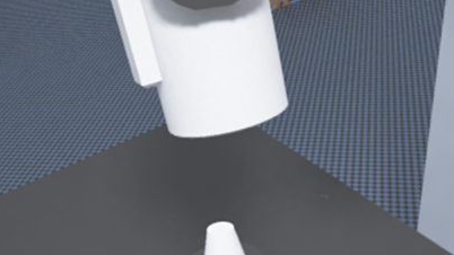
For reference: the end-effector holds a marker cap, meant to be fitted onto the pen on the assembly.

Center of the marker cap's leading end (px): (228,116)

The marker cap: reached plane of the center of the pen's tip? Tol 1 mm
No
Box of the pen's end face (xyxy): [207, 222, 233, 234]

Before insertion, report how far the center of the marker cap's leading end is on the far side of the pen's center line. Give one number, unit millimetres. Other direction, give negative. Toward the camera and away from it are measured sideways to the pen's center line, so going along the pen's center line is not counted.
-2

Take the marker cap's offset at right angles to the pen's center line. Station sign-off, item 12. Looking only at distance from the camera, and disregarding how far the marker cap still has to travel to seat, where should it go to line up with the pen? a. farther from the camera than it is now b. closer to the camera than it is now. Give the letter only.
a
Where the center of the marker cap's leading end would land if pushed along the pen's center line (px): (242,230)
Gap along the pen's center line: 18 mm
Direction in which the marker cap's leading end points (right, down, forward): [0.22, 0.89, 0.41]
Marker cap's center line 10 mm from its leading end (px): (210,41)
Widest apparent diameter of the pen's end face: 26 px
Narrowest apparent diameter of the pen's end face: 12 px

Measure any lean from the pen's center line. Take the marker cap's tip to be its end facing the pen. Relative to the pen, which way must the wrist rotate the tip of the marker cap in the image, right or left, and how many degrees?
Left, 6 degrees

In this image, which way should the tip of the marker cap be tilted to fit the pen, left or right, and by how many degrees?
Left, 6 degrees

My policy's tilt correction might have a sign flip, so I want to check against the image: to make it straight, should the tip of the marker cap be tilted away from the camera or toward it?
The tip should be tilted away from the camera.
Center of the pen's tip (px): (220,228)
